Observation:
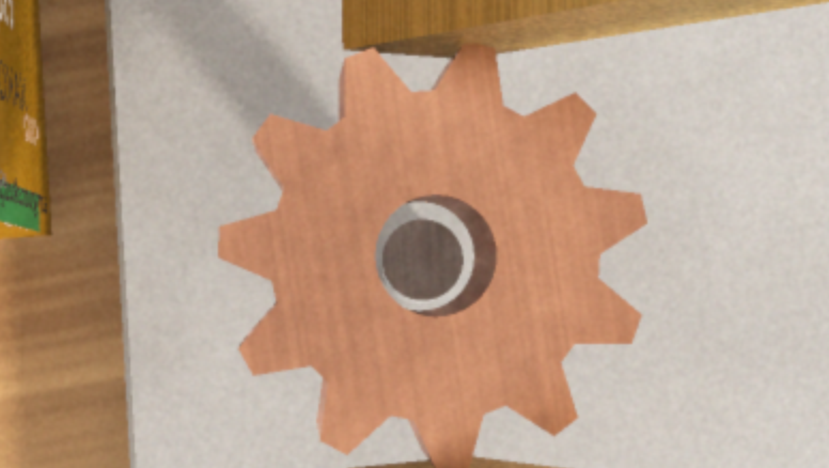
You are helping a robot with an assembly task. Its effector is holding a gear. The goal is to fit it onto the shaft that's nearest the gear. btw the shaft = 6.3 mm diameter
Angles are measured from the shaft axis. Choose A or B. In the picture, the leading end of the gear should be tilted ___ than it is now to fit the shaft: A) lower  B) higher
A
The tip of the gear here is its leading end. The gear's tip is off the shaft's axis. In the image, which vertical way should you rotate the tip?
Down
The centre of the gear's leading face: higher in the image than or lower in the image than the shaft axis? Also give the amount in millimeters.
0.1 mm higher
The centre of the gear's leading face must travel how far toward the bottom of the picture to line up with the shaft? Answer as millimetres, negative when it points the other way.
0.1
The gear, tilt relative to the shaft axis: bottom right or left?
Left
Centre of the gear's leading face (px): (419, 256)
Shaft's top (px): (422, 259)
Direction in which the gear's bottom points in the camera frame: [-0.09, 0.02, 1.00]
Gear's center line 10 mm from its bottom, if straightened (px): (422, 250)
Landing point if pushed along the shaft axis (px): (419, 257)
